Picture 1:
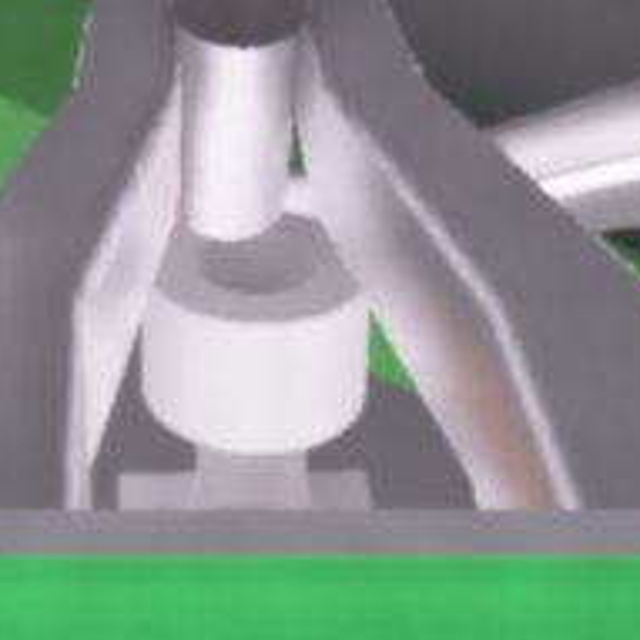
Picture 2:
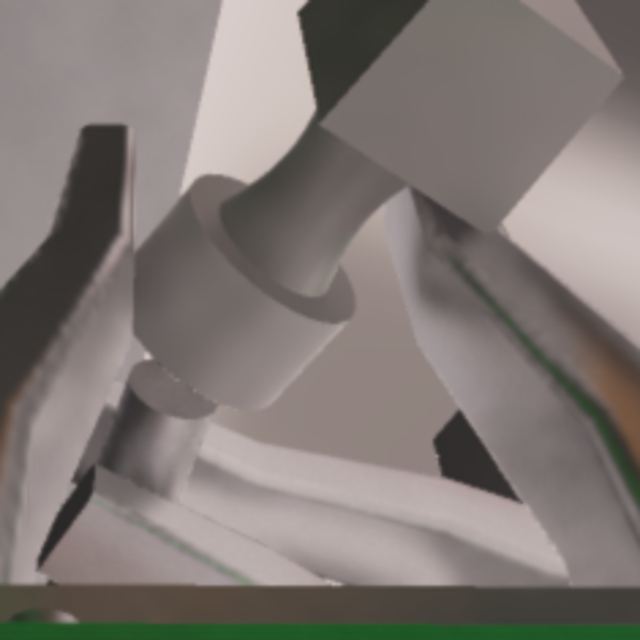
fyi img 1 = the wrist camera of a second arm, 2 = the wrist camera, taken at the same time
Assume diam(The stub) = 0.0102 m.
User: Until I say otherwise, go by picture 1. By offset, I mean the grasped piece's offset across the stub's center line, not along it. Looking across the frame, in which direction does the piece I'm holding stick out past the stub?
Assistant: To the right.
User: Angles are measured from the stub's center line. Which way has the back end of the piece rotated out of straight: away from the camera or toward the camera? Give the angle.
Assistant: Toward the camera, 17.7°
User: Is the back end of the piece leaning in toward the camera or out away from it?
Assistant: toward
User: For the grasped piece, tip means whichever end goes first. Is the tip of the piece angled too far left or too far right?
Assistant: Too far left
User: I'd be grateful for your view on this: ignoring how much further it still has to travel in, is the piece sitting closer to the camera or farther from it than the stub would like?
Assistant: farther
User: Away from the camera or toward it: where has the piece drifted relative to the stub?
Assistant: Away from it
